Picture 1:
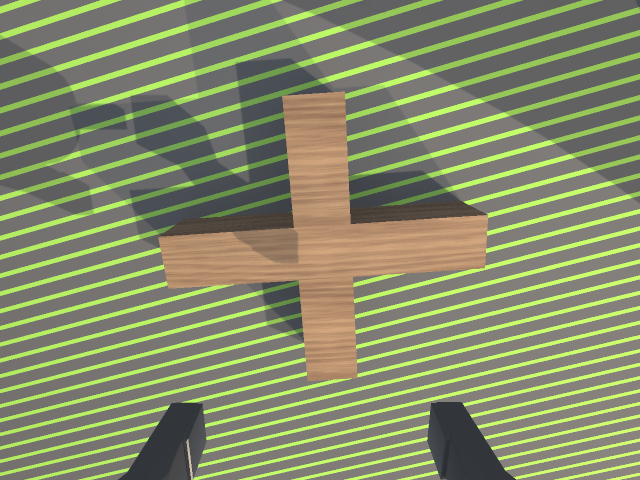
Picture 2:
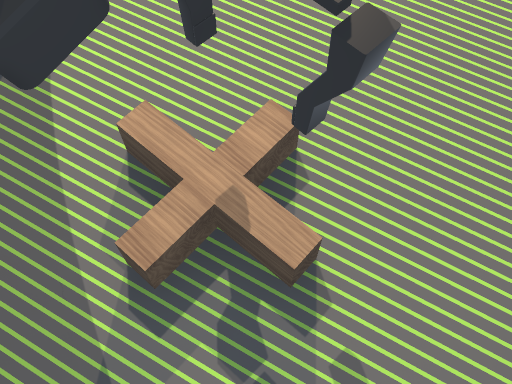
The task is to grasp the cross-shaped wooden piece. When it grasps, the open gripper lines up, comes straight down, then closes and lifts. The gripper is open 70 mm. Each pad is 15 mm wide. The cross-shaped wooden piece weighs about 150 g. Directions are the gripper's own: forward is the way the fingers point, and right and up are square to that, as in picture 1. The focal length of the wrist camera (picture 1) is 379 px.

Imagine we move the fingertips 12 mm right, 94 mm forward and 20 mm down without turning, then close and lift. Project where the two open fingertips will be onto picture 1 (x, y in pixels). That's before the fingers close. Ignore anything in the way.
(277, 326) and (401, 326)

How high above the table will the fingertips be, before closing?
14 mm

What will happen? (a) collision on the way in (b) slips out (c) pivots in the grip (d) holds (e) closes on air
d

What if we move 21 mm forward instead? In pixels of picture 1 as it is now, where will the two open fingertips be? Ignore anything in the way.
(221, 379) and (412, 378)

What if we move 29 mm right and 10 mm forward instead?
(299, 399) and (505, 398)

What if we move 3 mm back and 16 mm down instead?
(206, 470) and (426, 469)

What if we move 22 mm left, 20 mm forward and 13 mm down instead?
(164, 411) and (352, 411)

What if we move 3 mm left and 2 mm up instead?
(193, 417) and (418, 416)

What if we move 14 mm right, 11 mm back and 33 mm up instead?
(236, 347) and (504, 347)
